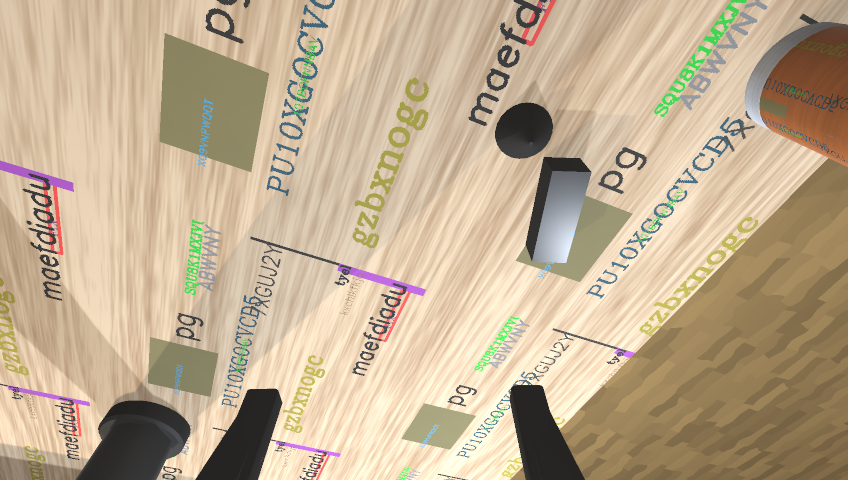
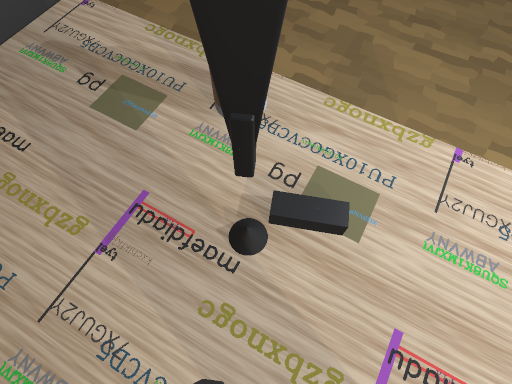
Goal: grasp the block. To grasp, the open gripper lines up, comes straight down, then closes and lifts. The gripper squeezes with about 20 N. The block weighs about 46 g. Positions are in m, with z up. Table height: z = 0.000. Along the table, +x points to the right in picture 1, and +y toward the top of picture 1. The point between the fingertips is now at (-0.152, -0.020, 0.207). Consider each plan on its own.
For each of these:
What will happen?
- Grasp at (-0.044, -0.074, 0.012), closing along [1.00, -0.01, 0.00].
It's held firmly, and lifts cleanly.
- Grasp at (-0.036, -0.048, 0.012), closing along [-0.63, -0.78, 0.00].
A finger hits the block on the way in.
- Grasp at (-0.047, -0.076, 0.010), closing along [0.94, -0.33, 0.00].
It's held firmly, and lifts cleanly.
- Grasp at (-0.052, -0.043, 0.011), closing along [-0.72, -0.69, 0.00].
It slips out as the fingers close.
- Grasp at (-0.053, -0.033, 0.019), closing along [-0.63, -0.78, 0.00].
It slips out as the fingers close.
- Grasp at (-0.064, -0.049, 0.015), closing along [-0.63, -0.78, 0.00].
It slips out as the fingers close.
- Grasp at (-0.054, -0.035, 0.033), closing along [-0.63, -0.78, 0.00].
The fingers miss it, and close on air.
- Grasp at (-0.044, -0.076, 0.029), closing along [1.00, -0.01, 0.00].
The fingers miss it, and close on air.
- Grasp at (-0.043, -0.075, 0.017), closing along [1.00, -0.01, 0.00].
It's held firmly, and lifts cleanly.
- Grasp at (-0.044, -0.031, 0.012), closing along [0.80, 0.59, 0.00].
It slips out as the fingers close.
